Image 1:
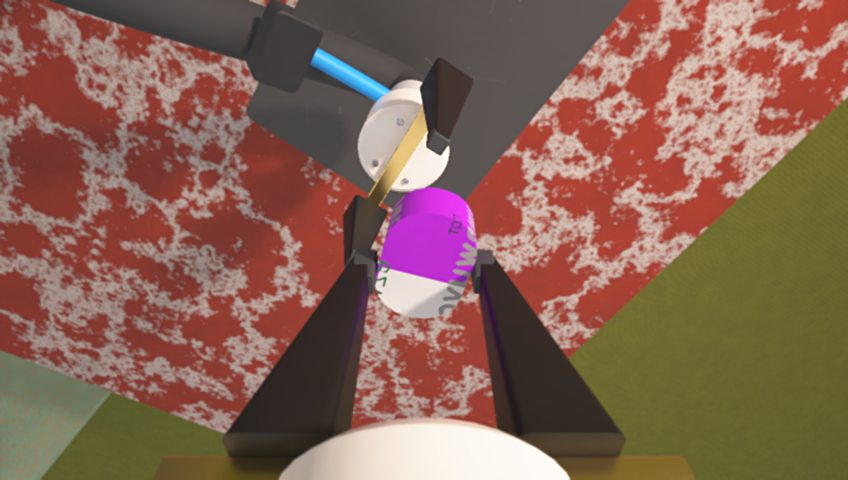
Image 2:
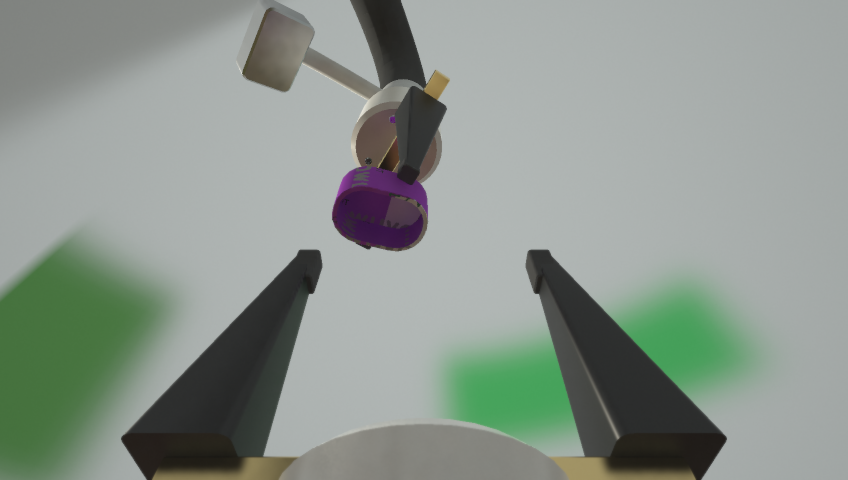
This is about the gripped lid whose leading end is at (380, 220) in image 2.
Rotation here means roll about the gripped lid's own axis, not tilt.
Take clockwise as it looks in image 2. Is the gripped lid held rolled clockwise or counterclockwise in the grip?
Counterclockwise

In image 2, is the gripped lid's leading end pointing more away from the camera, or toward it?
Toward
